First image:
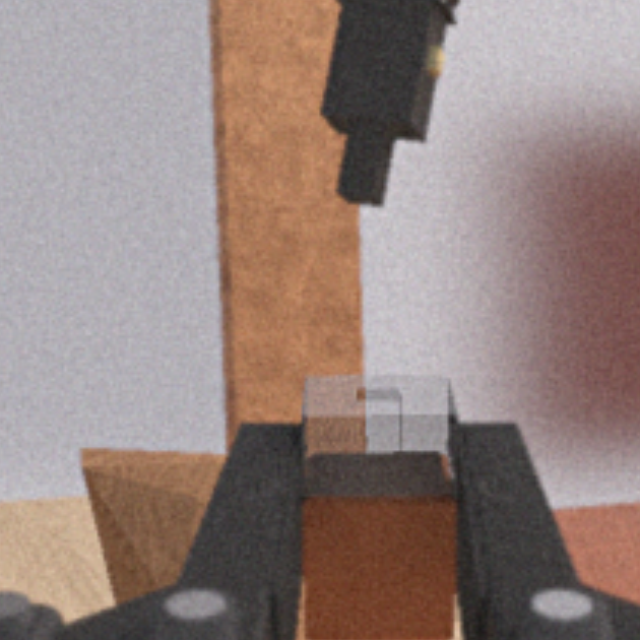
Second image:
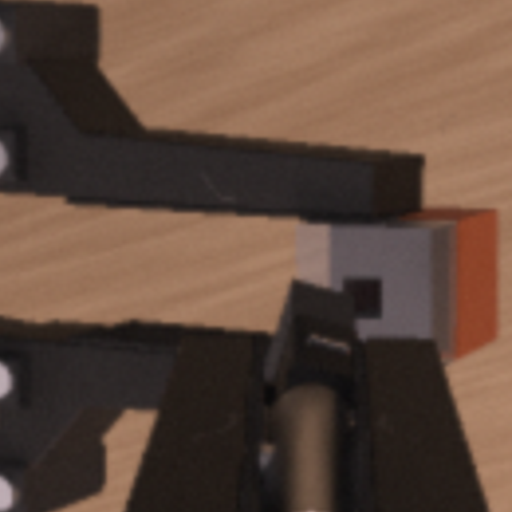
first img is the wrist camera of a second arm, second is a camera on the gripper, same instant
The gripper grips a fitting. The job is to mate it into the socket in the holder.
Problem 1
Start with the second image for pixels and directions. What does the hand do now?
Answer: Tilt the fitting's tail end 18° toward the top of the picture and 17° away from the viewer, pivoting on its tip. Roll it 19° anticlockwise, as seen from its tail end. Shift the fitting 1.1 mm toward the bottom of the picture and 2.7 mm away from the viewer. Then slide it straight in.
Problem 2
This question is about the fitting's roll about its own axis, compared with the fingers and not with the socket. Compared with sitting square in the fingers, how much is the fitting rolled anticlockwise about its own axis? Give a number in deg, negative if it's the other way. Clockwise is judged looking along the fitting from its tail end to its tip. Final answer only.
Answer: -16
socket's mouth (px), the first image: [378, 394]
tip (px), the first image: [359, 200]
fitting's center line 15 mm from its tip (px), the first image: [384, 66]
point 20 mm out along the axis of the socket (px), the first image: [378, 212]
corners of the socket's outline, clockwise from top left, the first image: [356, 388], [399, 388], [400, 400], [356, 400]
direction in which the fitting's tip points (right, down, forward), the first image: [-0.18, 0.98, -0.10]
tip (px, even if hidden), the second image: [308, 307]
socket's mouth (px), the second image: [362, 298]
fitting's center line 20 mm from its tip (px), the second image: [308, 377]
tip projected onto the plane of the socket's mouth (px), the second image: [380, 282]
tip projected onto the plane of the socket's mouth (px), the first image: [360, 389]
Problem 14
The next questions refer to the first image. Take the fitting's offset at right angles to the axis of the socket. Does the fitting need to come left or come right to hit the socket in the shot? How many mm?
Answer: Right, 2.0 mm
